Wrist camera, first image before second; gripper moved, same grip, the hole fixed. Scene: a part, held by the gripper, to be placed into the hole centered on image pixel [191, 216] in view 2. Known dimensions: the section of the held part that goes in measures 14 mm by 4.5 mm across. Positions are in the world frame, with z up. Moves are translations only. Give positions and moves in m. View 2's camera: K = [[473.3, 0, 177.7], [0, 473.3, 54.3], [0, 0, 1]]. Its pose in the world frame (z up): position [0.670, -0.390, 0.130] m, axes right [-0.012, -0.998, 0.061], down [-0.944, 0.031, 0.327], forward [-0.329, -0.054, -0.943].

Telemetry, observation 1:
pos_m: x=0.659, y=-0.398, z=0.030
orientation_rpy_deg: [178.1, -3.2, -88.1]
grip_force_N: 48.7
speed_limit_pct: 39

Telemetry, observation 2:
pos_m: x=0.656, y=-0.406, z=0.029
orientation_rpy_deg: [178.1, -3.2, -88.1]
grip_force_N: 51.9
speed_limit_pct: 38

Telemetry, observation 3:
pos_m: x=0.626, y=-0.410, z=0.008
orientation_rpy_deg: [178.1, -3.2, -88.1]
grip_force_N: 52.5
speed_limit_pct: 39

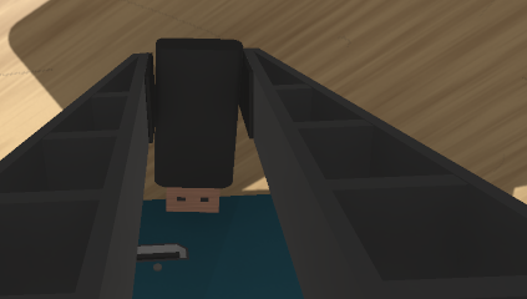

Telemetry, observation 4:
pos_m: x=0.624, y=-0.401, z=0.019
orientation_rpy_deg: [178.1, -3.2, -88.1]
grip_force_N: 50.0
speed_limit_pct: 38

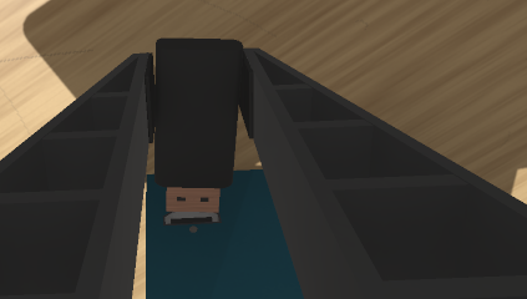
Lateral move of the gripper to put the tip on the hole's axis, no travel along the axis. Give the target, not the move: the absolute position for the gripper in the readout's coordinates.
x=0.624, y=-0.401, z=0.021
